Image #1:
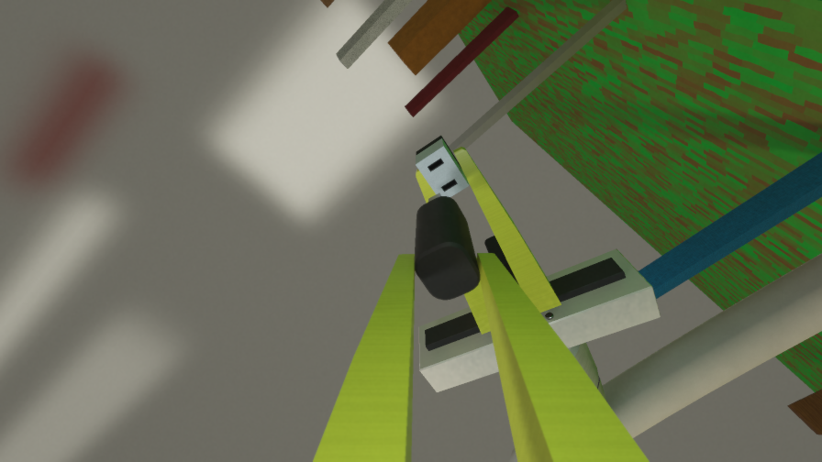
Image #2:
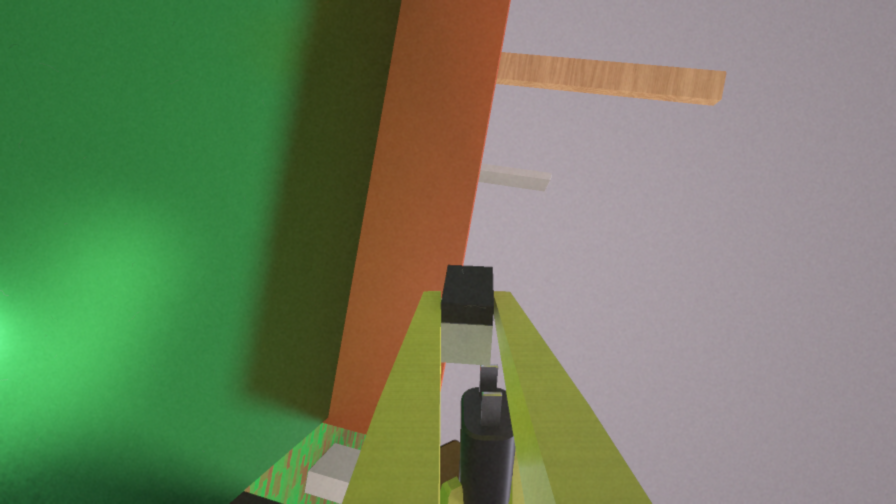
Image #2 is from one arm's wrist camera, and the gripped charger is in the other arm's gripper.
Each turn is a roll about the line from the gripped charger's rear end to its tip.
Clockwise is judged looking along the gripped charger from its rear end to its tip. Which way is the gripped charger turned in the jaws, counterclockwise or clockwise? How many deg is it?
28.8° counterclockwise
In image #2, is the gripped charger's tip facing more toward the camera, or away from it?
Toward
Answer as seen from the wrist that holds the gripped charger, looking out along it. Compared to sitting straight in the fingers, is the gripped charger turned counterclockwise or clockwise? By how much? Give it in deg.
28.8° counterclockwise
